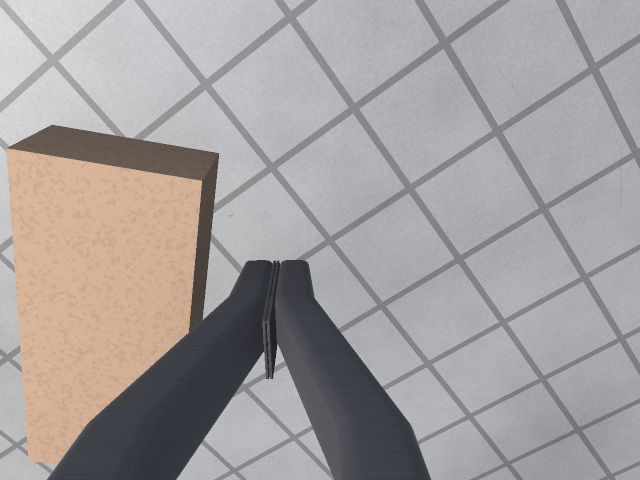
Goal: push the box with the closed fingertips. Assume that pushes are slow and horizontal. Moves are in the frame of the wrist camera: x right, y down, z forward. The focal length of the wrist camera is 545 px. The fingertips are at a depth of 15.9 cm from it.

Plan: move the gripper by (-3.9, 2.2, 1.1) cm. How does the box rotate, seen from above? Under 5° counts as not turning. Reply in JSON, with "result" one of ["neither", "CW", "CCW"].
{"result": "CW"}

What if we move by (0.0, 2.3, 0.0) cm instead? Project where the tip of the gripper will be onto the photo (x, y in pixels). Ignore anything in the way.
(277, 366)

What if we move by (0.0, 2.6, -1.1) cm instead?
(274, 385)
